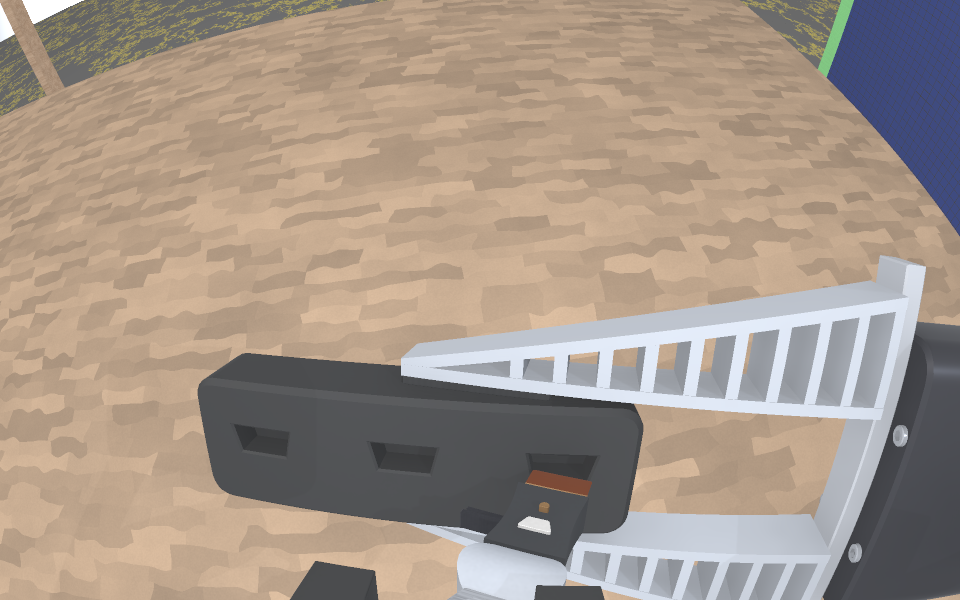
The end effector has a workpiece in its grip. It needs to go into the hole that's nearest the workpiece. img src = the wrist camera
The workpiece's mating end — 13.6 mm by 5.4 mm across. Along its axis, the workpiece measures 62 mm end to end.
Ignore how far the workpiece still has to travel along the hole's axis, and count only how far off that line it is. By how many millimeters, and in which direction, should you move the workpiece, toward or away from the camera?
2.1 mm toward the camera

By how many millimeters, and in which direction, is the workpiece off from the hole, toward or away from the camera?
2.1 mm away from the camera

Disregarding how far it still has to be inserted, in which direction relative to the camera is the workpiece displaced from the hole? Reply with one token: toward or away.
away

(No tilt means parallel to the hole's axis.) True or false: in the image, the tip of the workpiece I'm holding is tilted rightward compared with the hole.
True

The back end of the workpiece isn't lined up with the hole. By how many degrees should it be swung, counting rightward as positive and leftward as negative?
+18°
